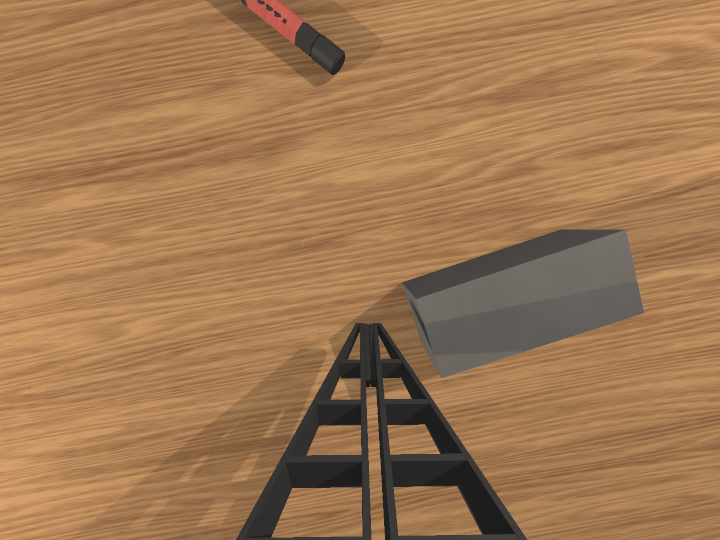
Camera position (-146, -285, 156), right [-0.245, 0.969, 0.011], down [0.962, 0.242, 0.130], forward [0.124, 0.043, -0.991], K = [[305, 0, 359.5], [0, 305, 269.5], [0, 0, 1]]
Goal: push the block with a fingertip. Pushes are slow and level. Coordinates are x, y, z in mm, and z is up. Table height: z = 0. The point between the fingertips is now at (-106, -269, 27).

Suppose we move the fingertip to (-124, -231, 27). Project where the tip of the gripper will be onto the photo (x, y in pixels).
(463, 310)

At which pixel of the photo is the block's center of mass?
(507, 295)

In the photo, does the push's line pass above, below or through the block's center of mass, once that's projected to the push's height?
Through it

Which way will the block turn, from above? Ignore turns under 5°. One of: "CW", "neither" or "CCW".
neither

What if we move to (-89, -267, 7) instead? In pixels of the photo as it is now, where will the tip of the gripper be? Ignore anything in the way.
(362, 347)

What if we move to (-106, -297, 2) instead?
(314, 299)

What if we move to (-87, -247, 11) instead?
(401, 363)

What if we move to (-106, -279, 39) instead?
(345, 332)

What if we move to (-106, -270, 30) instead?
(366, 328)
